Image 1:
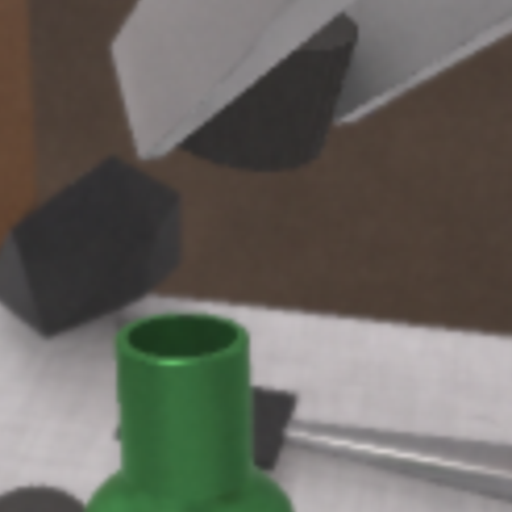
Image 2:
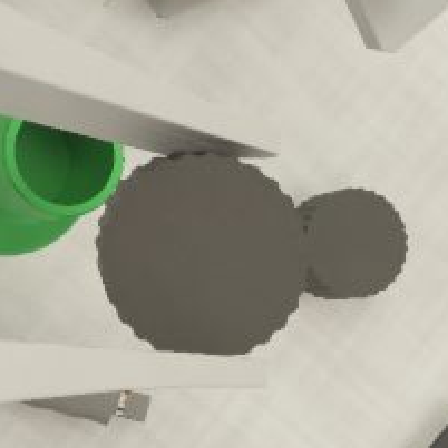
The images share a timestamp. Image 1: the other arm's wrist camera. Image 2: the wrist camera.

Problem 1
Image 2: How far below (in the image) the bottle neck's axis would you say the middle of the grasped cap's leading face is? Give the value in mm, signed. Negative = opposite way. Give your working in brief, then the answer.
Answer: Leading end at [193, 246], bottle neck at [65, 153]
Gap along the axis ≈ 23.8 mm
Pushed straight on, it lands at [117, 246]
Its miss has a component of 96.8 px down in the image
Scale that way ≈ 7.55 px/mm
Offset = 96.8 / 7.55 = 12.8 mm
=> 12.8
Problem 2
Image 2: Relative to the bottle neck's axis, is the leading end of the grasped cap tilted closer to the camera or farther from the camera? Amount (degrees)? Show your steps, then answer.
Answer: Leading end at [193, 246]
10 mm back along its center line: [201, 254]
If it were straight, that would be at [230, 246]
The difference has a component of 27.3 px closer to the camera
At about 7.82 px/mm, that's 27.3 / 7.82 = 3.5 mm
Its rear end leans asin(3.5 / 10) = 20° that way, so its leading end points farther from the camera
=> 20° farther
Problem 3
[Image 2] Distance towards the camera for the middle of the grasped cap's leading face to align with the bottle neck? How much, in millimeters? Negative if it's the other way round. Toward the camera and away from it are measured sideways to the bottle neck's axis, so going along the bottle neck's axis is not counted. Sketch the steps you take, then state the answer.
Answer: Image 2: leading end at [193, 246], bottle neck at [65, 153]
Image 1: leading end at [234, 124], bottle neck at [182, 335]
Let g be the gap along the axis, d the offset away from image 2's camera, and s the offset downward in image 2
s ≈ 12.8 mm
In image 2 it looks 12.9 mm out along the axis: 0.36 g + 0.93 d - 0.08 s = 12.9
In image 1 it looks 26.5 mm out along the axis: 0.93 g + 0.31 d + 0.2 s = 26.5
Solving: g = 23.8 mm, d = 5.7 mm
=> 5.7
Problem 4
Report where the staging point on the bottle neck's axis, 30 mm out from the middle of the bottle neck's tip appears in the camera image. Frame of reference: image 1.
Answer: [173, 95]
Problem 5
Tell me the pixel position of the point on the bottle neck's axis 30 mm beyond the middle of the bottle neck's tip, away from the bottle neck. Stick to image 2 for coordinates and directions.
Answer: [159, 139]
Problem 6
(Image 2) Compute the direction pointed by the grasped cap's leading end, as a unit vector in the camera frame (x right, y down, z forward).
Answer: [-0.23, -0.19, 0.95]
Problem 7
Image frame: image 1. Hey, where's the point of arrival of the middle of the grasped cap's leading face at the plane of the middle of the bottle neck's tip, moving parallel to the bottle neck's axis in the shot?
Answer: [238, 300]
